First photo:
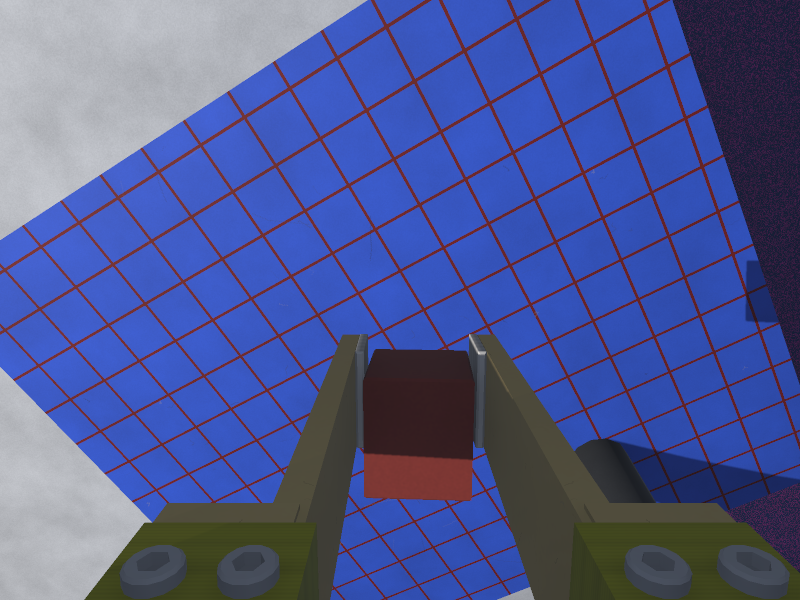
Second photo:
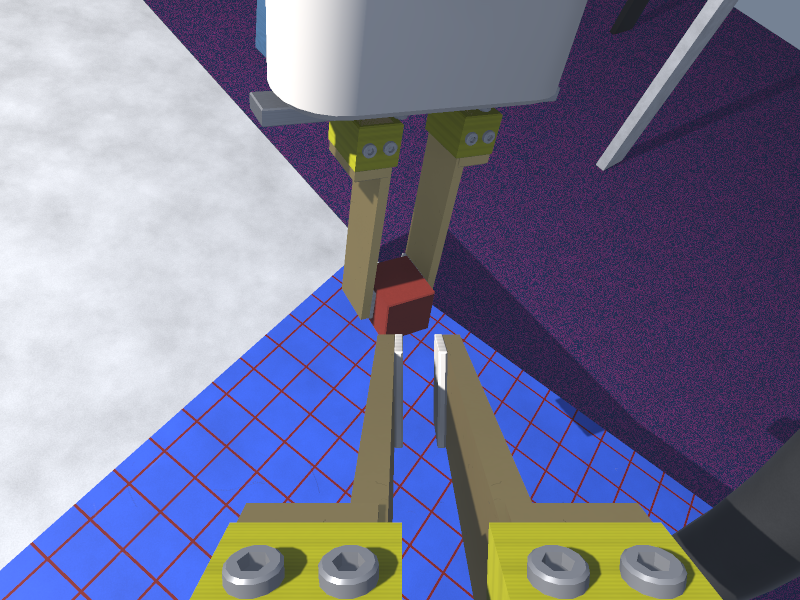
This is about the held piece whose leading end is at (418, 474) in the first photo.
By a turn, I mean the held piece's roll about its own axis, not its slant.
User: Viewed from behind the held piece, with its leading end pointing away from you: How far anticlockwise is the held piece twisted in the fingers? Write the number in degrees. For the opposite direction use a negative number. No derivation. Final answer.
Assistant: -3
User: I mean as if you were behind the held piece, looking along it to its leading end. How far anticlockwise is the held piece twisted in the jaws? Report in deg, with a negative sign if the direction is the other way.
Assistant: -3
